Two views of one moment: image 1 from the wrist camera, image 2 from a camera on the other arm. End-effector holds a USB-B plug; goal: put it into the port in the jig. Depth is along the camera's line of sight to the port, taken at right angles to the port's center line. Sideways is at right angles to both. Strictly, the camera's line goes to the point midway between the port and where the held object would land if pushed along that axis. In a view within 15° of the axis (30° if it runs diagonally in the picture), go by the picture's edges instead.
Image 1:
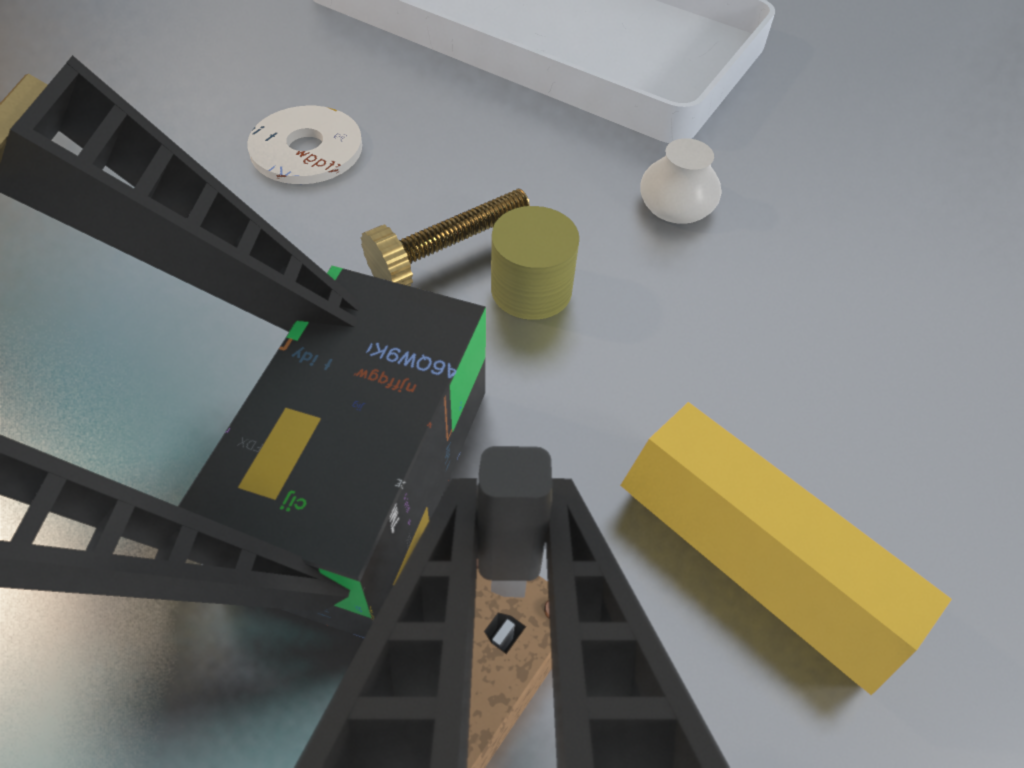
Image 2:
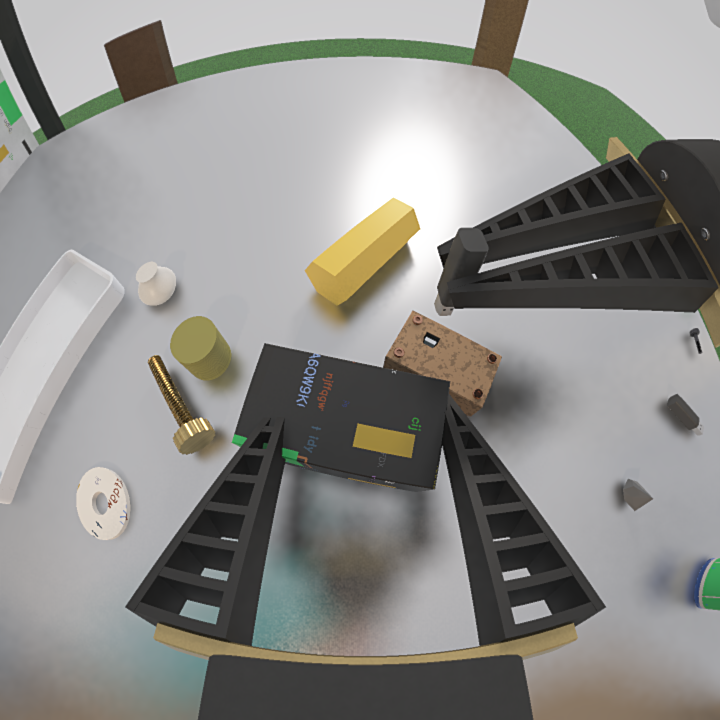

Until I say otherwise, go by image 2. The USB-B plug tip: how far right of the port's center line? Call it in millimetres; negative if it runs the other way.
-0.6
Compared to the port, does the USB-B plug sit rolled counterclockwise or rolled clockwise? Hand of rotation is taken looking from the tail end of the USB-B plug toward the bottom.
Counterclockwise
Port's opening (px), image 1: [503, 630]
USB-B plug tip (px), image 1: [507, 580]
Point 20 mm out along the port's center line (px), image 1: [505, 602]
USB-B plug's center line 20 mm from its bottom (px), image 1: [510, 541]
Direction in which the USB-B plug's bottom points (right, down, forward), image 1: [-0.03, 0.58, 0.81]
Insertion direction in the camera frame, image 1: [-0.03, 0.58, 0.81]
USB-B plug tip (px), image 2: [443, 309]
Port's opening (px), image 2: [430, 340]
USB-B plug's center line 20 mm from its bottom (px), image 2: [454, 284]
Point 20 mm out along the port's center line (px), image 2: [438, 322]
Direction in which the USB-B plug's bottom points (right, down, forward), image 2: [-0.04, 0.42, 0.91]
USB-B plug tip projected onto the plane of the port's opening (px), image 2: [429, 340]
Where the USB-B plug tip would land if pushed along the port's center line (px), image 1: [504, 628]
